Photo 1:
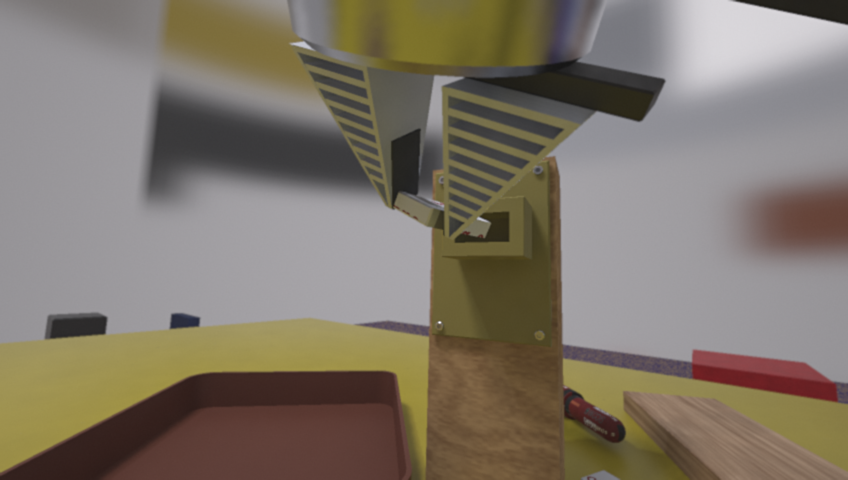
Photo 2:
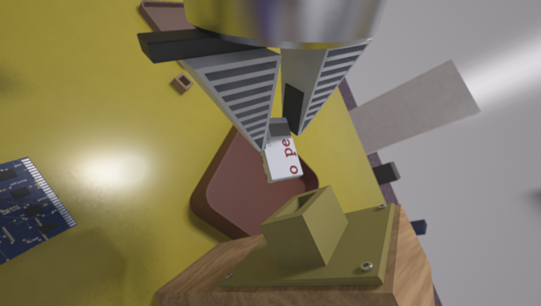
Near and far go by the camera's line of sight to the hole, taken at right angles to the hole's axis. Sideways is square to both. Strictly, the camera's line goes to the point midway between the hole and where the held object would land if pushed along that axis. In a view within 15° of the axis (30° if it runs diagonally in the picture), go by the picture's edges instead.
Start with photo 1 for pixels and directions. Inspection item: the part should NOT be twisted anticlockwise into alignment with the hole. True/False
False
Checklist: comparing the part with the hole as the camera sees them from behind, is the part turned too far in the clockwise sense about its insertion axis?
Yes
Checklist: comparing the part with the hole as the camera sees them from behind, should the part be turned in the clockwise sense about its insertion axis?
No
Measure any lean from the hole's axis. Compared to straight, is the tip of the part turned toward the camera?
Yes
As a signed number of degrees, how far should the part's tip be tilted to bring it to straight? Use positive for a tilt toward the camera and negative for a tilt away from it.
-15°
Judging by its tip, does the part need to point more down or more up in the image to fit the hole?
down
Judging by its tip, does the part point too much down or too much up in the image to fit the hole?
up
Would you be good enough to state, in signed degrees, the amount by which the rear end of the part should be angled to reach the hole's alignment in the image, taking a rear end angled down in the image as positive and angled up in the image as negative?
-8°
